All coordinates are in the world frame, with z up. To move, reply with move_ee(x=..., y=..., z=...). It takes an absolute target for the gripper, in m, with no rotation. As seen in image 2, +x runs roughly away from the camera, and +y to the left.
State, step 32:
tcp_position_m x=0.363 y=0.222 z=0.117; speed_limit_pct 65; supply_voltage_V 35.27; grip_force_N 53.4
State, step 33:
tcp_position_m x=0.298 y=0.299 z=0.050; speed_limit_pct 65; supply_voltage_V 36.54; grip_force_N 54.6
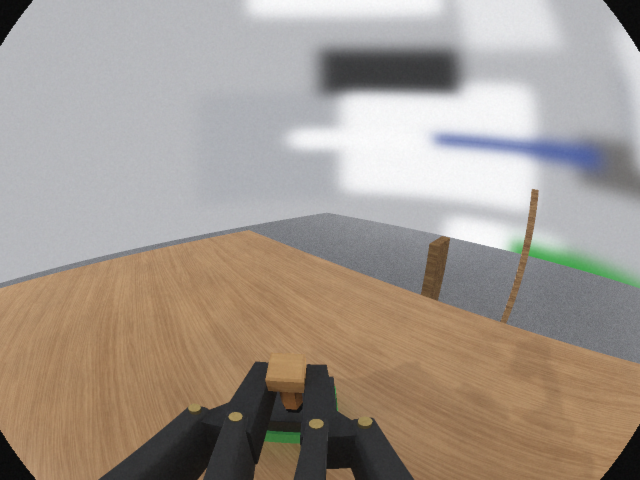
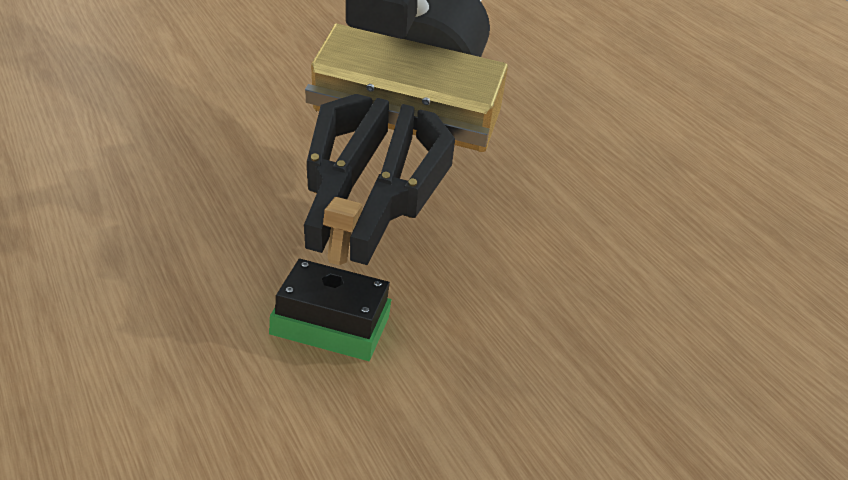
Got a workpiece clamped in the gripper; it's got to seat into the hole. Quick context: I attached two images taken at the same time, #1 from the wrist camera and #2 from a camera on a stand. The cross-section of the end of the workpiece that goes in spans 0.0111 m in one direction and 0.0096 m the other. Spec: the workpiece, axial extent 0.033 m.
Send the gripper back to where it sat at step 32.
move_ee(x=0.363, y=0.222, z=0.117)
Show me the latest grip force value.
54.6 N
